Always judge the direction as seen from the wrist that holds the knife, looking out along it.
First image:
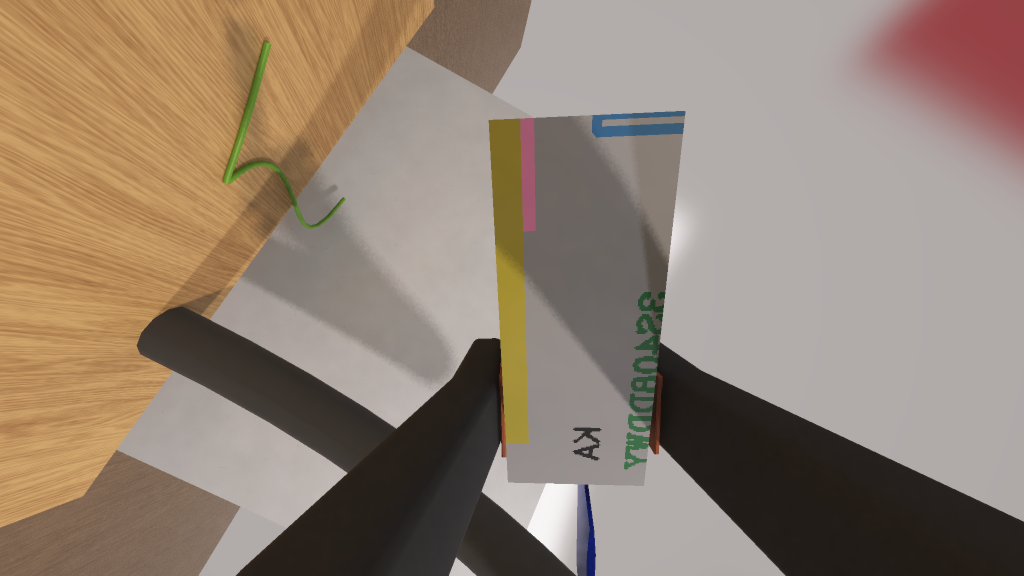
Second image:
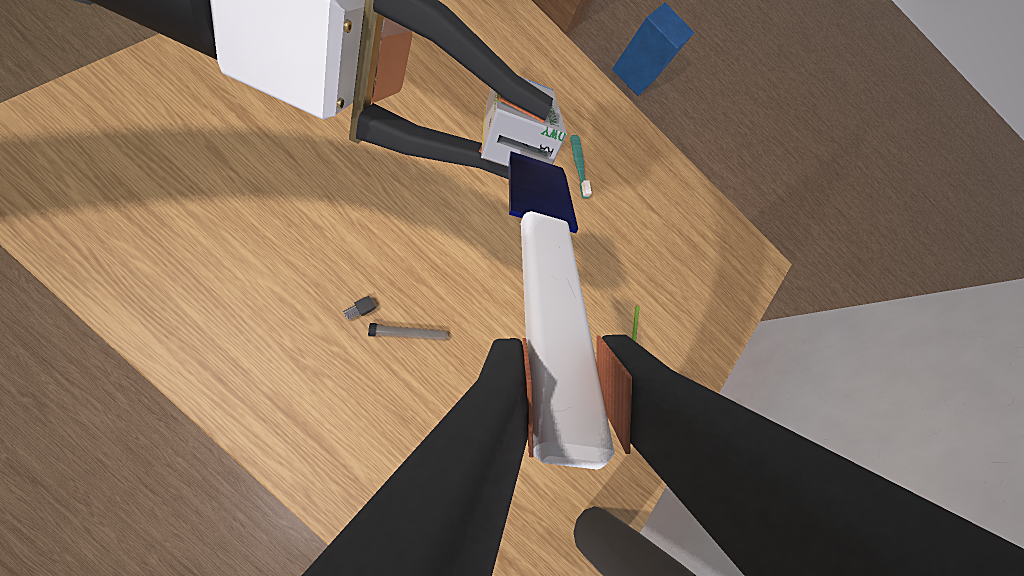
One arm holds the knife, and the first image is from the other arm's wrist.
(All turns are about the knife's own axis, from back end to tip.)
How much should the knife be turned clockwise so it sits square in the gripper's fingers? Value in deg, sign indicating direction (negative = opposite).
-20

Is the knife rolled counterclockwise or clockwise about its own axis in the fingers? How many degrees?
clockwise, 20°

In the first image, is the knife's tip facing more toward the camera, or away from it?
toward
